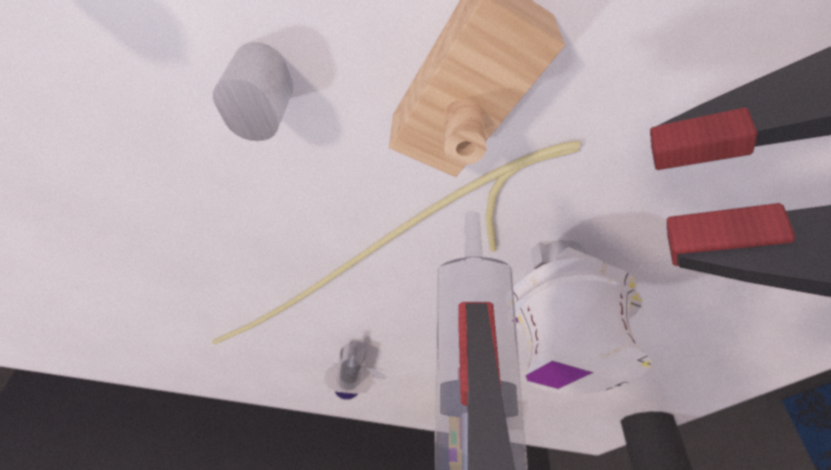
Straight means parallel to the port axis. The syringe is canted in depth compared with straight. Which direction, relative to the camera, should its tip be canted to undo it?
Away from the camera
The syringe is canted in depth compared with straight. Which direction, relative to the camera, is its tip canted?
Toward the camera
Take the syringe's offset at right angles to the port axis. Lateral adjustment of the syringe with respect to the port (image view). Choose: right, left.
Left
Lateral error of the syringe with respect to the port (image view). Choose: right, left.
Right
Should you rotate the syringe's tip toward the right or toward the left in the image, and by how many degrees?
Toward the left, 1.6°
